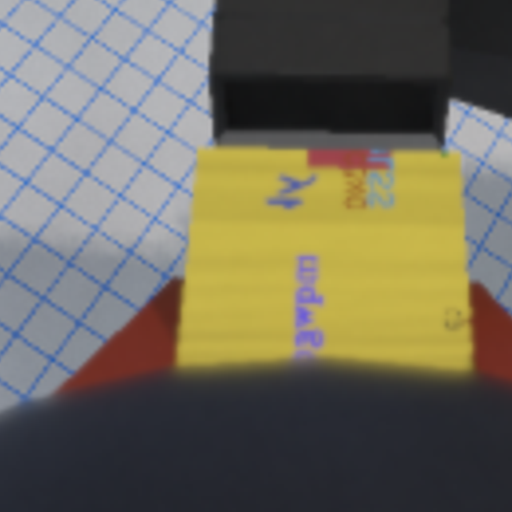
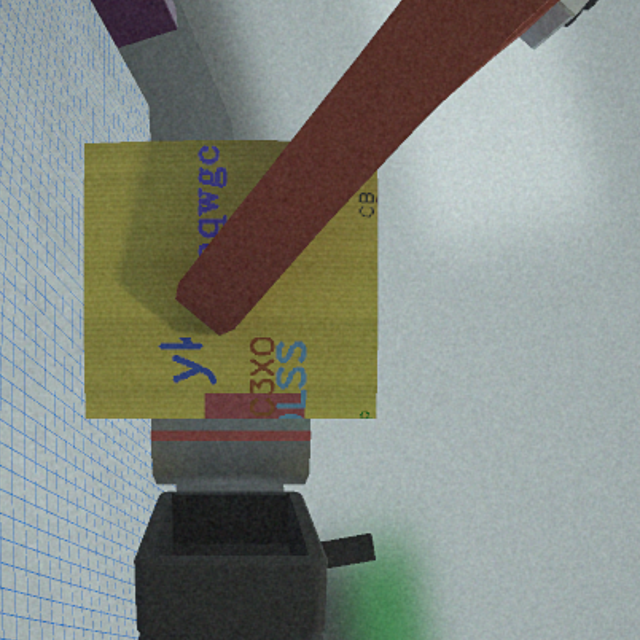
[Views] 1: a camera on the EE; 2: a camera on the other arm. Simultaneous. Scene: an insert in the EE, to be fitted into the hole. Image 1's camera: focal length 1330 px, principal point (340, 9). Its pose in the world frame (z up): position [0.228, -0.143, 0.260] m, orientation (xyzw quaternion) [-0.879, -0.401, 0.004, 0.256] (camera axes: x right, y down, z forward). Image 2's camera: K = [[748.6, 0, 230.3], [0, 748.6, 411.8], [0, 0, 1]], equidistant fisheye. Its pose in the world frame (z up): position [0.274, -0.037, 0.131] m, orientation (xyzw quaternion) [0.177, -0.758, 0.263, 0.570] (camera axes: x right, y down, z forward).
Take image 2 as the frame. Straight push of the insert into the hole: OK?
Yes. It's lined up and straight, so guide it straight in.
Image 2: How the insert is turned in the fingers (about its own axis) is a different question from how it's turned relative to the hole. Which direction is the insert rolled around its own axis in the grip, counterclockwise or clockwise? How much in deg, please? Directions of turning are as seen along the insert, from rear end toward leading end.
0.0°
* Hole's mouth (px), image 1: (329, 120)
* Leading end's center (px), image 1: (328, 168)
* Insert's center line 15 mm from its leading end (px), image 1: (326, 279)
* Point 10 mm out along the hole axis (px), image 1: (328, 188)
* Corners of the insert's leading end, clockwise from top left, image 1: (225, 131), (432, 134), (424, 202), (231, 199)
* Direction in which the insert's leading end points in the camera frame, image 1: [0.01, -0.76, 0.65]
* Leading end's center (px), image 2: (230, 460)
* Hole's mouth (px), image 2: (230, 520)
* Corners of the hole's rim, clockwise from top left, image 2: (172, 493), (289, 493), (309, 555), (152, 555)
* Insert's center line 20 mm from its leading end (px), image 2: (230, 283)
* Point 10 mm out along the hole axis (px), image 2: (230, 435)
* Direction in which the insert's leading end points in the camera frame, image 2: [0.00, 0.99, 0.13]
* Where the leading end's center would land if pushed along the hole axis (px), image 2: (230, 520)
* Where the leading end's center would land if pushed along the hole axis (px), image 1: (329, 120)
